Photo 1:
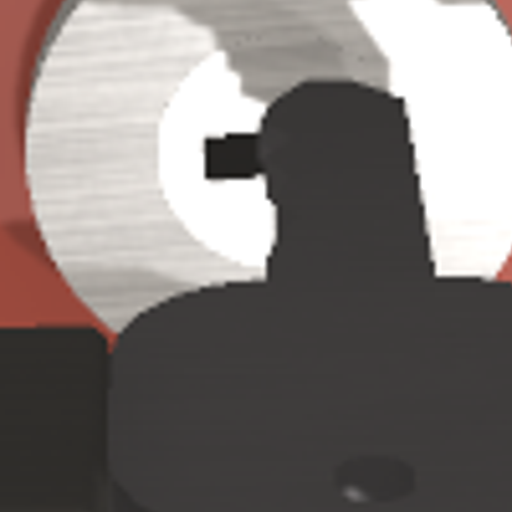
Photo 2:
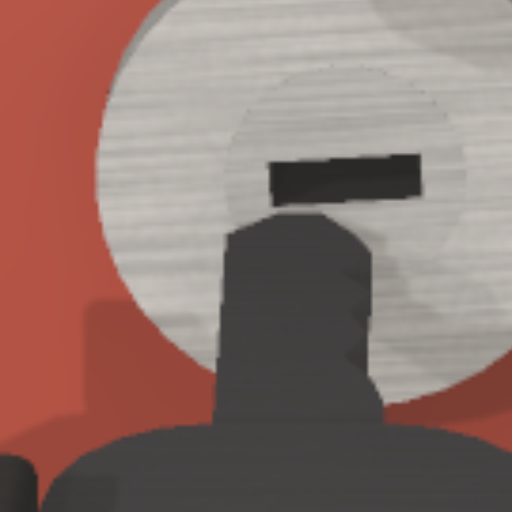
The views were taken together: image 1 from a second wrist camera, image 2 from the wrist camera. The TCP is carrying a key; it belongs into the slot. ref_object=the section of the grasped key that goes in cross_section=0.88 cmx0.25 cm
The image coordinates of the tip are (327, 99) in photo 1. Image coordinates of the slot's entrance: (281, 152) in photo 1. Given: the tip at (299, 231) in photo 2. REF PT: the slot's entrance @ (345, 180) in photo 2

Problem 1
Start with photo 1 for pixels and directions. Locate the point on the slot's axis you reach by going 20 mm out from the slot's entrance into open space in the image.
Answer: (297, 311)

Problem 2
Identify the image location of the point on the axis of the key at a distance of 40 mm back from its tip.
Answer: (368, 448)

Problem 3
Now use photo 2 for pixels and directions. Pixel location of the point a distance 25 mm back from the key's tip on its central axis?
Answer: (299, 442)

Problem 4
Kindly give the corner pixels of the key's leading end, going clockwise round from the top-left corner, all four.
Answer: (277, 213), (321, 213), (321, 250), (278, 250)

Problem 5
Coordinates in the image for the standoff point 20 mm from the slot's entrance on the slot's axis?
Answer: (349, 334)

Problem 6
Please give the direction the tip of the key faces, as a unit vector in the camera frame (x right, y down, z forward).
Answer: [0.00, -0.20, 0.98]

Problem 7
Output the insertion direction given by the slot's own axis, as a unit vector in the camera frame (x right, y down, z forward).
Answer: [0.01, -0.20, 0.98]

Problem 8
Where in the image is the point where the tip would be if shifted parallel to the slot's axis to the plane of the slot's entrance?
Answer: (299, 230)

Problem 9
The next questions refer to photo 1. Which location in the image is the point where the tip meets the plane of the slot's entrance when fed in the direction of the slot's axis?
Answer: (327, 98)

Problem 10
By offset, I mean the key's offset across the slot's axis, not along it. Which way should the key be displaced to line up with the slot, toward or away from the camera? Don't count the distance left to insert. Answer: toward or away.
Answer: away

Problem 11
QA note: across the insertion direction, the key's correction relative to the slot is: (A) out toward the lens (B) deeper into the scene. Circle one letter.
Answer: B

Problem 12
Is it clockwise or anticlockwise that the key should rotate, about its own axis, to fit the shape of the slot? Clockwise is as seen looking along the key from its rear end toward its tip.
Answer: Anticlockwise
